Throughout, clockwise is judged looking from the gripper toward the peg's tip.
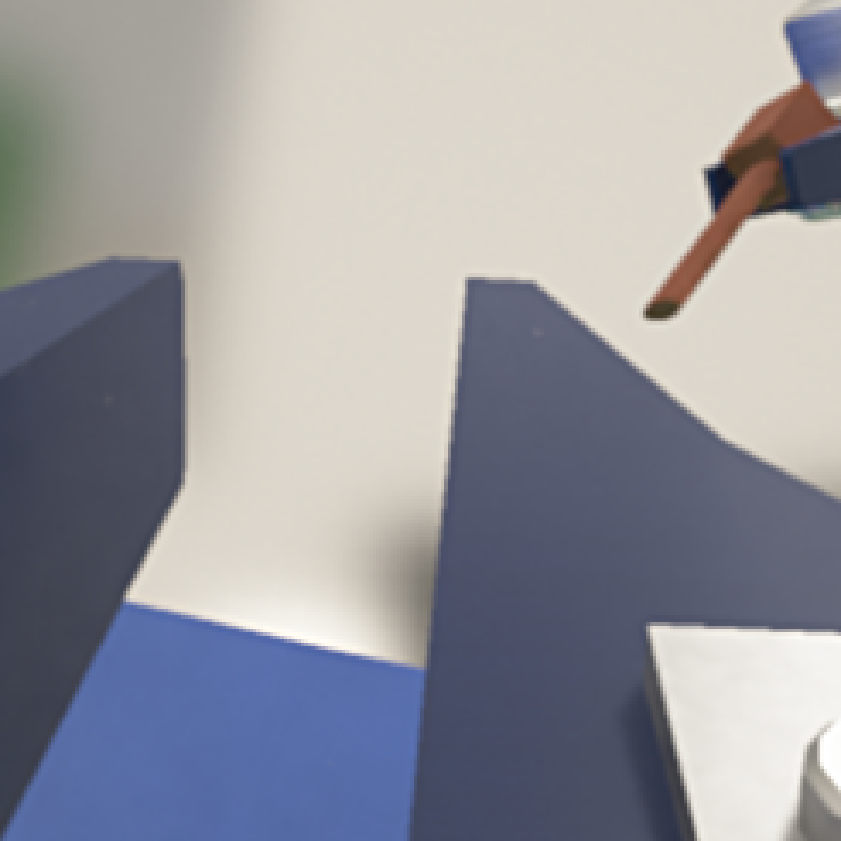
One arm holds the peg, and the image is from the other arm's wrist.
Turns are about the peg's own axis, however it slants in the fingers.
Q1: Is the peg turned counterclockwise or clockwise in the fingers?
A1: Clockwise
